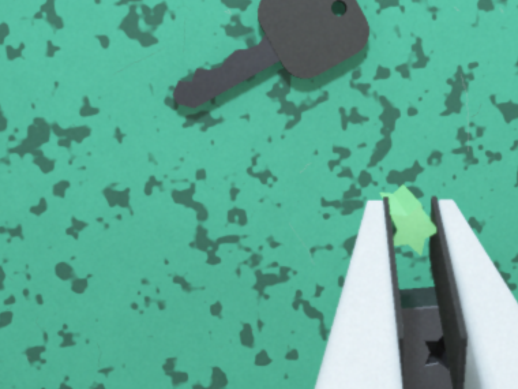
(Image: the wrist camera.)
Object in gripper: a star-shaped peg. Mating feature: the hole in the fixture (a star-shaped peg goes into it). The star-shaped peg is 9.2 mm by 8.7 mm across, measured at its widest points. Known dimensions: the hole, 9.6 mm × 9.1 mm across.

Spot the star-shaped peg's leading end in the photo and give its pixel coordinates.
(396, 204)
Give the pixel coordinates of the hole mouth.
(441, 351)
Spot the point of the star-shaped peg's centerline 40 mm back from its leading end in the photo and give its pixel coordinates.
(412, 228)
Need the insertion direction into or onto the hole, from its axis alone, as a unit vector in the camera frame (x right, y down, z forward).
[-0.12, -0.07, 0.99]
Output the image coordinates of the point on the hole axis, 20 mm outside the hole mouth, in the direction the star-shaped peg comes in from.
(464, 380)
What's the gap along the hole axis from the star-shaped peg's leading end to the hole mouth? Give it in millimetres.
9.0 mm
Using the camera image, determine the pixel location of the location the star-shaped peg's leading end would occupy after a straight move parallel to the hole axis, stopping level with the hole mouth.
(389, 199)
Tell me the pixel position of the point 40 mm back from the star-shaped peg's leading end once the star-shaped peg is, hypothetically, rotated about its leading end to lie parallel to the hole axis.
(440, 235)
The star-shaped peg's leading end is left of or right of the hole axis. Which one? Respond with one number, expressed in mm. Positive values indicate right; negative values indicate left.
-13.1
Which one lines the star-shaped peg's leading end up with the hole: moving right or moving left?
Right
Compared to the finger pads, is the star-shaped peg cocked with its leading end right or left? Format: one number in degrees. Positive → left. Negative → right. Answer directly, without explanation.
0
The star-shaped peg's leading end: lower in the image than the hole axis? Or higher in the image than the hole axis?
Higher
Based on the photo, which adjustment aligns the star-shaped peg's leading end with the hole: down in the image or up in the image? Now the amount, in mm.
Down, 37.3 mm
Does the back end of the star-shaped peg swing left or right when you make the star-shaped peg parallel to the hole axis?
Right
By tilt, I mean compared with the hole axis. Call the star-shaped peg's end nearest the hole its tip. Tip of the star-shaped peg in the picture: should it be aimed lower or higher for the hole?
higher
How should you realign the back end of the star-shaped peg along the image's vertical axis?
Tilt it down
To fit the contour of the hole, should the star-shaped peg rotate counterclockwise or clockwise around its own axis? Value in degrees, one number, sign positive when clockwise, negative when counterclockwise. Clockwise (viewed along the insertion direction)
-3
